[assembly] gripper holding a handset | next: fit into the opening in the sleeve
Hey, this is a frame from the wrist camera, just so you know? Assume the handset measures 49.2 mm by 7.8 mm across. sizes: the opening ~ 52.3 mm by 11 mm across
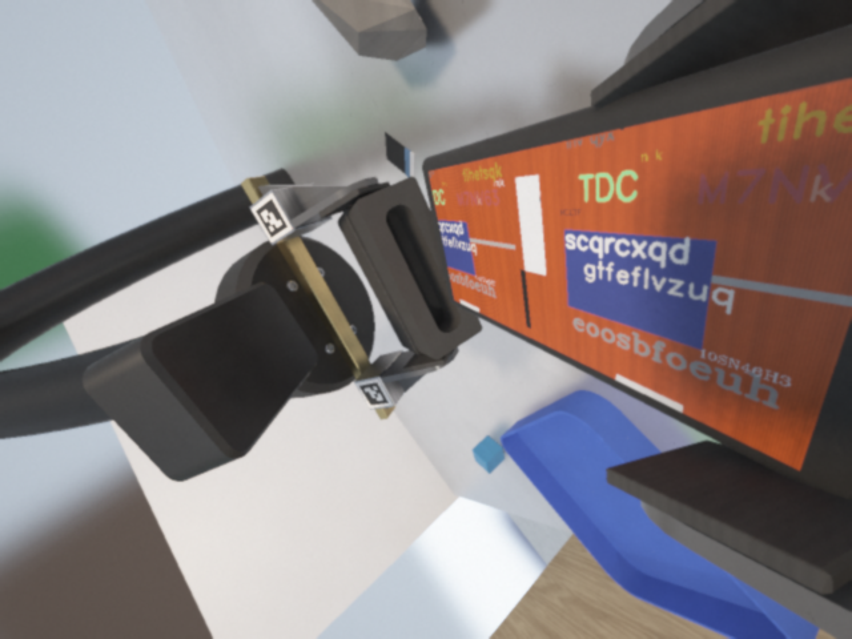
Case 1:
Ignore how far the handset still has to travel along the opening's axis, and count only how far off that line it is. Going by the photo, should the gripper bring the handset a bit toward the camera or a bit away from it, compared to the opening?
A bit toward the camera, 3.3 mm.
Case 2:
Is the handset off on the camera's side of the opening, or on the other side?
the other side
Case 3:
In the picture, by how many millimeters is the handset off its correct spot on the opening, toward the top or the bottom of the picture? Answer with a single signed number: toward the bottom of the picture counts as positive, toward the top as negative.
-10.6 mm
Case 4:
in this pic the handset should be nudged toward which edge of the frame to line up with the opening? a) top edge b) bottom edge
b
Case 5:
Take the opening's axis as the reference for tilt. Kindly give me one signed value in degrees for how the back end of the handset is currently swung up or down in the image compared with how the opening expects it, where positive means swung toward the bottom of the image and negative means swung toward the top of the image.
+12°
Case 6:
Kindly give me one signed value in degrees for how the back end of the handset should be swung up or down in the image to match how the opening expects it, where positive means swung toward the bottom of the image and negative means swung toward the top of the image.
-12°
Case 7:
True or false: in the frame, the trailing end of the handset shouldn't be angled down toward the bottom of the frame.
True
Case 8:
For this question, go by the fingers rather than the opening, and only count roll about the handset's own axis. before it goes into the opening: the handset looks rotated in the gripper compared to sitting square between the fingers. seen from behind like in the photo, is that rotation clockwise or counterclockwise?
counterclockwise
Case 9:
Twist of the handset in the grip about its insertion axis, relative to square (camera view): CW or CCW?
CCW
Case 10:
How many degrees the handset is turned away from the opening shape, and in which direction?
8° clockwise
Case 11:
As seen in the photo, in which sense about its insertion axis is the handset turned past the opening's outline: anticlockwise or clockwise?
clockwise
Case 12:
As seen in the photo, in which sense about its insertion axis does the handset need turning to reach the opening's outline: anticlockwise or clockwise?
anticlockwise
